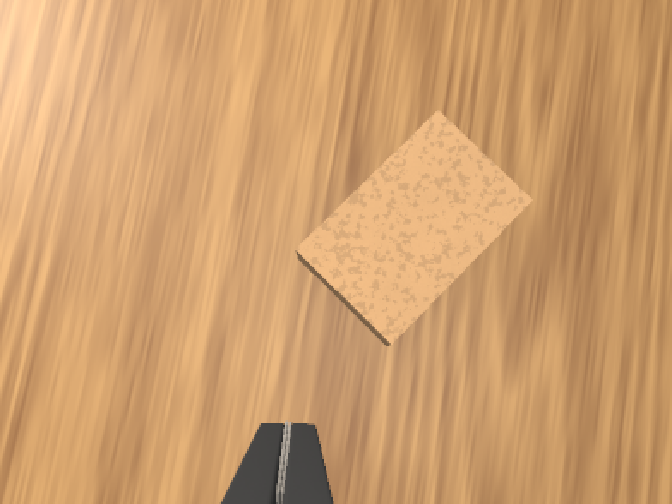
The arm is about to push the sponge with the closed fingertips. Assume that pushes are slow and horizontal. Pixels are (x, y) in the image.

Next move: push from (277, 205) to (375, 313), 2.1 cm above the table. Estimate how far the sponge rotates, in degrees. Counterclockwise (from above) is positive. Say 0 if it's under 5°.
43
